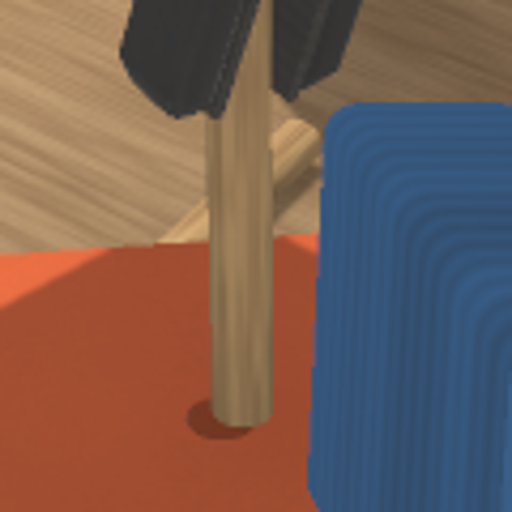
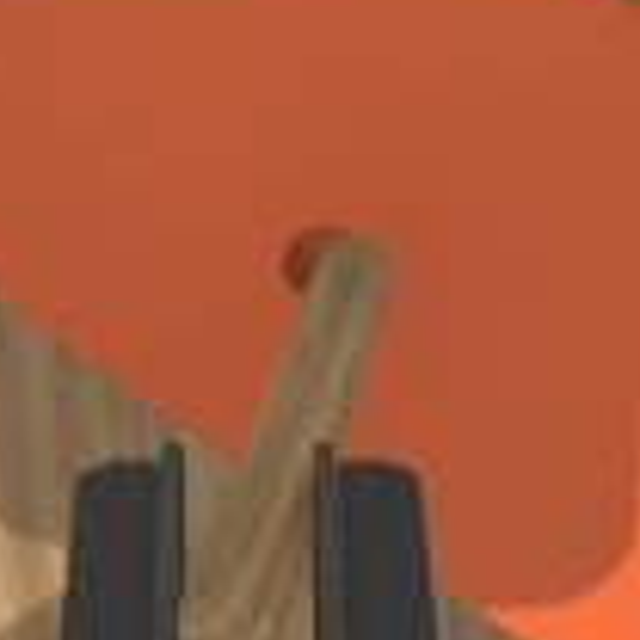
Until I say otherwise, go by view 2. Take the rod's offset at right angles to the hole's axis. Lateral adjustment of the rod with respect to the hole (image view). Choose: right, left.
Left
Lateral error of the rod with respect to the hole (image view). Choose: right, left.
Right
